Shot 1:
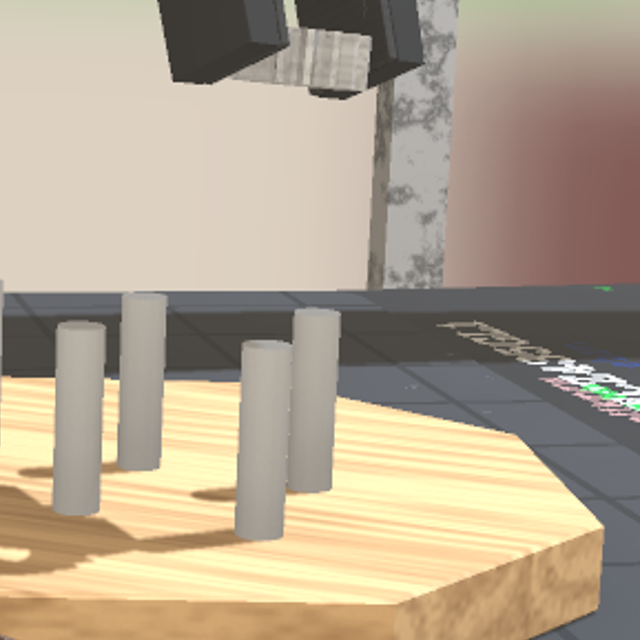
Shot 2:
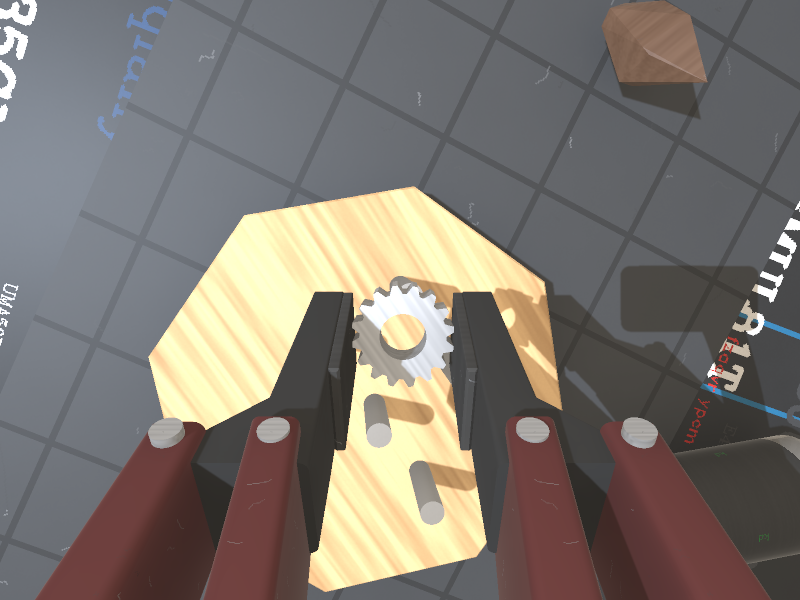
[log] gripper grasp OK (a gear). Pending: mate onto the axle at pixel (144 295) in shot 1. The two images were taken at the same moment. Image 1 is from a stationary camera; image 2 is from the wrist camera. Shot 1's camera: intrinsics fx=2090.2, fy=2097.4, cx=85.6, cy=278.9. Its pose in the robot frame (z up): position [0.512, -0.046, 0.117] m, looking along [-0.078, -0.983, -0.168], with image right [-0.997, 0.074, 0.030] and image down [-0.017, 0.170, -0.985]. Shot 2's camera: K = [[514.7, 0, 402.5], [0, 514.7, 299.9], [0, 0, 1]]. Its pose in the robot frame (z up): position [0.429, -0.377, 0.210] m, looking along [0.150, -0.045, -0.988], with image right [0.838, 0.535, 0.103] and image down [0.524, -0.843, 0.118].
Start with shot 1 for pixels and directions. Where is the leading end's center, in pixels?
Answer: (297, 84)

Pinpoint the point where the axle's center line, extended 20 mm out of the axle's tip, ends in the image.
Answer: (148, 188)

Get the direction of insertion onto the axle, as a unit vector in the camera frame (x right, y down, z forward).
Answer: [-0.03, 0.99, 0.17]

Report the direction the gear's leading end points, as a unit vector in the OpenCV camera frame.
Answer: [-0.09, 0.99, 0.08]

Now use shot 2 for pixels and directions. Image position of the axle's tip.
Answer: (379, 435)

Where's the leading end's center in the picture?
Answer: (402, 328)

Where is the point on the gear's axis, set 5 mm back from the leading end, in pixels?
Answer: (402, 333)

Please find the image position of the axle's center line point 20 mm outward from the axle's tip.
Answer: (383, 461)

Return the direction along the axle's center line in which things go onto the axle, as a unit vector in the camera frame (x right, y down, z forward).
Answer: [-0.10, -0.12, 0.99]

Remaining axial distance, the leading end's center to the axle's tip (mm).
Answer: 42 mm

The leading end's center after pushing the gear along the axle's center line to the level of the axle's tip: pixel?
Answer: (389, 305)

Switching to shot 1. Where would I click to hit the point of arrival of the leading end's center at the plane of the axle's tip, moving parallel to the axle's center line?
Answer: (285, 337)

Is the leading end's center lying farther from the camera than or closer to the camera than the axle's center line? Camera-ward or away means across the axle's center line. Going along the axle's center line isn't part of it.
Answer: Closer

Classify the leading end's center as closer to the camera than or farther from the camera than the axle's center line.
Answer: Closer

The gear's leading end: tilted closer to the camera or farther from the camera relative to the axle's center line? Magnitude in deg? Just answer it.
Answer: Closer, 5°

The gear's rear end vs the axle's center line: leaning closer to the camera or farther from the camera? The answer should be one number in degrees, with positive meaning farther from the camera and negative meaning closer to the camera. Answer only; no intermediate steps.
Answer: +5

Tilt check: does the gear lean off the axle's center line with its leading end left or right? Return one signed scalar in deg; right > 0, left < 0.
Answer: -3

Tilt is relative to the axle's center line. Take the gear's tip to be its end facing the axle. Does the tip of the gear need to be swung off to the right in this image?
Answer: Yes.

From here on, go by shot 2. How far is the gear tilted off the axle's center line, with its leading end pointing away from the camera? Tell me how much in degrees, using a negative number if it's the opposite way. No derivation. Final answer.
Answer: 0
